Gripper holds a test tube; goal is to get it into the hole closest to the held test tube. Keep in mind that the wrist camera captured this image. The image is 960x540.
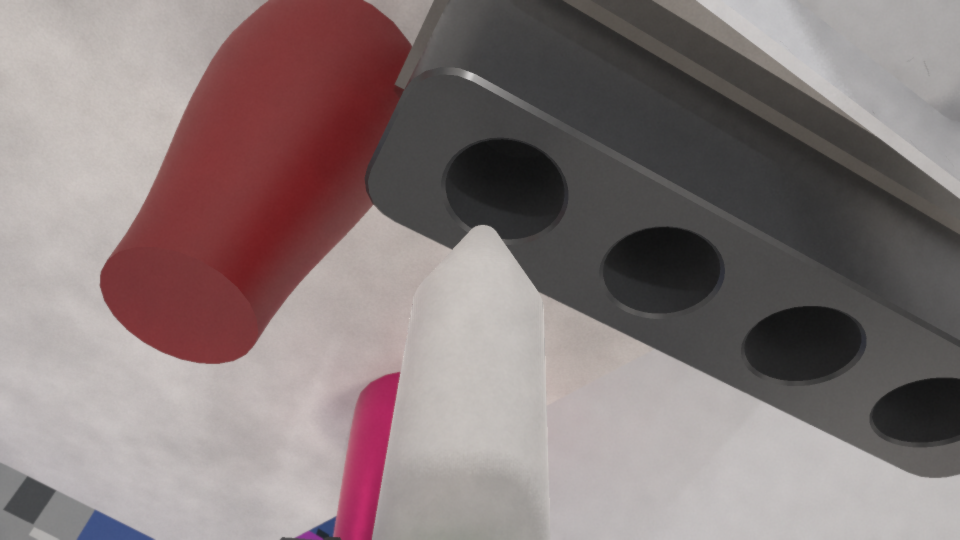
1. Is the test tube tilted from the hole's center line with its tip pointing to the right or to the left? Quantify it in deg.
6 deg left
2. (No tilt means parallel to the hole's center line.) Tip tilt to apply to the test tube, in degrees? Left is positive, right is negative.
-6°
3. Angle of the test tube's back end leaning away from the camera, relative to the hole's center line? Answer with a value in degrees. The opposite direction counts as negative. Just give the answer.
0
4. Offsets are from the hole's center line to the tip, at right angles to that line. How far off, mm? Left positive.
2.0 mm
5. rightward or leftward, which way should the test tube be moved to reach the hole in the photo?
rightward
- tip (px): (483, 236)
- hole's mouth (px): (503, 194)
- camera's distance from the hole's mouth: 13.1 cm
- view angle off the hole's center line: 35 deg
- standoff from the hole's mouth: 13.5 mm
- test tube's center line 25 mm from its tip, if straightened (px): (458, 341)
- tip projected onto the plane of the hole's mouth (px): (493, 192)
